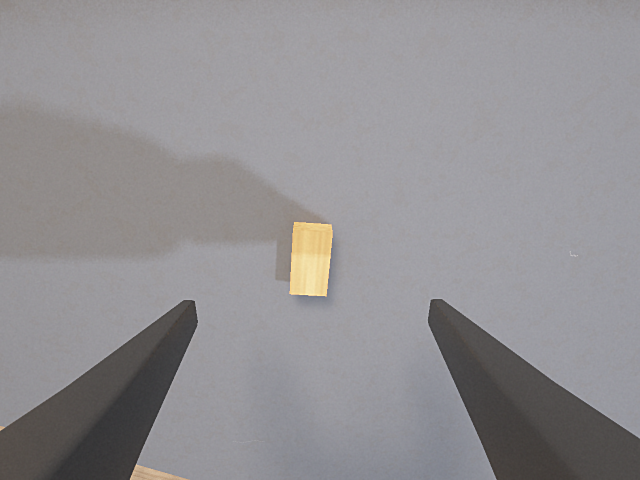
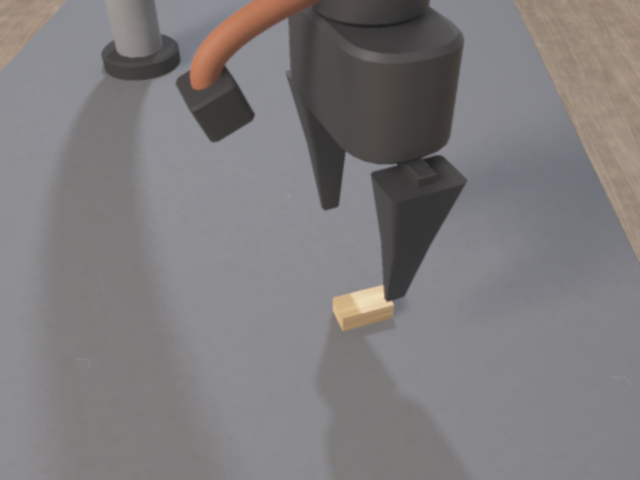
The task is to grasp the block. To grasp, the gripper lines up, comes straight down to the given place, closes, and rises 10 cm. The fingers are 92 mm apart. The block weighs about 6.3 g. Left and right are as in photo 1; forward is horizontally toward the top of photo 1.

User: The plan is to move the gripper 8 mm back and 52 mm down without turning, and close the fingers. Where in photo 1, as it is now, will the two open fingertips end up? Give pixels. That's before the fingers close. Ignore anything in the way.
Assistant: (228, 270) and (396, 269)

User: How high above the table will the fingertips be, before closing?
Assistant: 11 mm

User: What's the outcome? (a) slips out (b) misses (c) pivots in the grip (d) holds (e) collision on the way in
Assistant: d

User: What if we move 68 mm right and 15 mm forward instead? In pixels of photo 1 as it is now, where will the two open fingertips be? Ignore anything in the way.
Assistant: (371, 275) and (609, 274)

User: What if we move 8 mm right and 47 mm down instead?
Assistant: (240, 260) and (415, 259)
